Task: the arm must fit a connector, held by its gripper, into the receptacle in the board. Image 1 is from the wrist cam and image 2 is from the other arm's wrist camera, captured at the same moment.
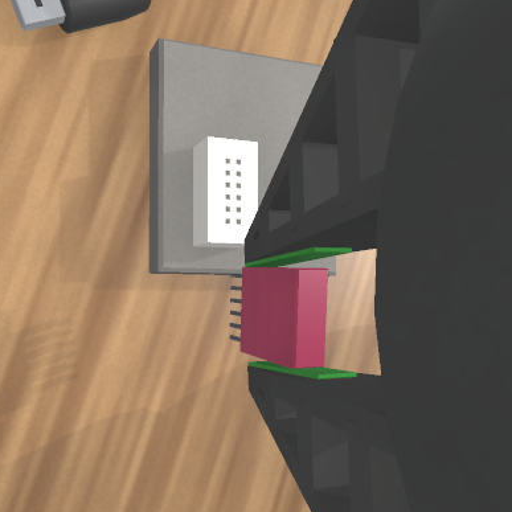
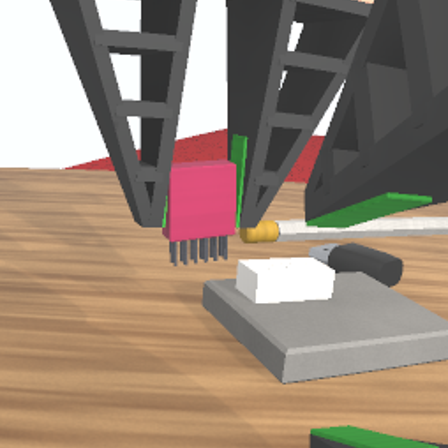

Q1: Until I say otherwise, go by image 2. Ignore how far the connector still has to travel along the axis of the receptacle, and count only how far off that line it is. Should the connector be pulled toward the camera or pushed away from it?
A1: pushed
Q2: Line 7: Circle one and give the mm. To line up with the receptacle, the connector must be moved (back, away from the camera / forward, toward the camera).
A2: Back, away from the camera, 10.6 mm
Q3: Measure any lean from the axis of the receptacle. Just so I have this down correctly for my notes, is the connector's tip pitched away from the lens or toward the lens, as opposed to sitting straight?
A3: Away
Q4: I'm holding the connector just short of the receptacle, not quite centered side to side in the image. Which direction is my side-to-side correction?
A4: Rightward.
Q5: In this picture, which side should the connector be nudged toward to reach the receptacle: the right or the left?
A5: It should be nudged toward the right.
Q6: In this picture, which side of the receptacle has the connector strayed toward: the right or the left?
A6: It has strayed toward the left.
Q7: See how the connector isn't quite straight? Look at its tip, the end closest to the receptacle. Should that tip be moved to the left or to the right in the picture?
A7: Left
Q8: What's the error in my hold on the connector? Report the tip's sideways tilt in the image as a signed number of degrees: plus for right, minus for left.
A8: 3°
